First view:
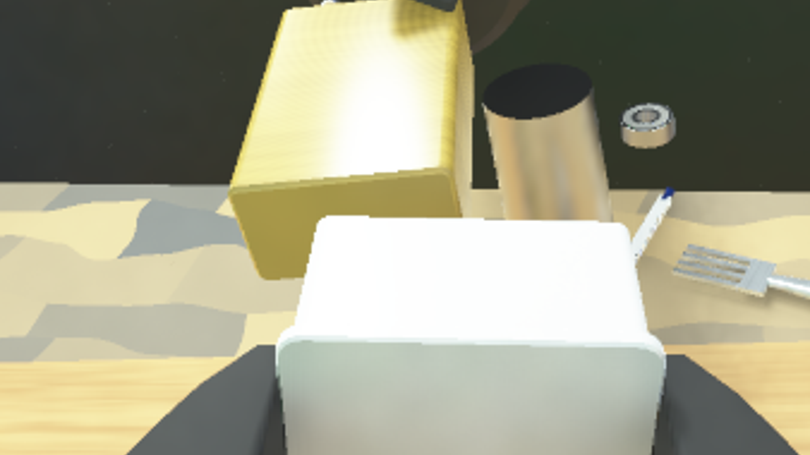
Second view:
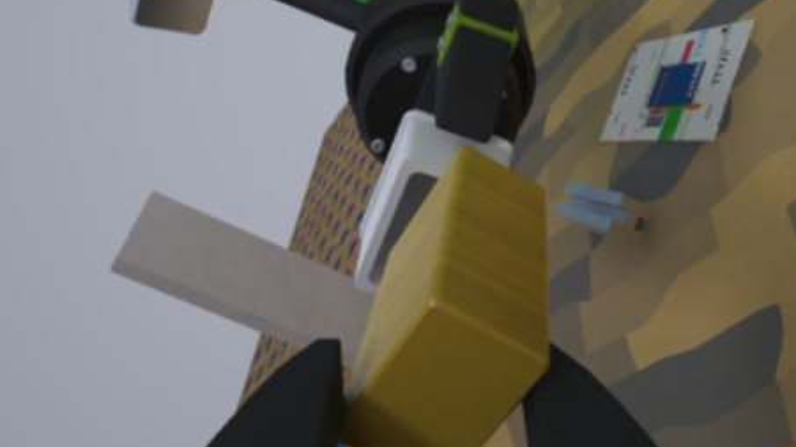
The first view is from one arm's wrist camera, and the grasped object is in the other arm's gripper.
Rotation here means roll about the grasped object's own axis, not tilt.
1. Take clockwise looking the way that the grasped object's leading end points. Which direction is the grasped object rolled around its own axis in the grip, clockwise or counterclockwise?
Clockwise

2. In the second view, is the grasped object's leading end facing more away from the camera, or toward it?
Away

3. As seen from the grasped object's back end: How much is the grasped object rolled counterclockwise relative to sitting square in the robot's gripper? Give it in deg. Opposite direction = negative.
-29
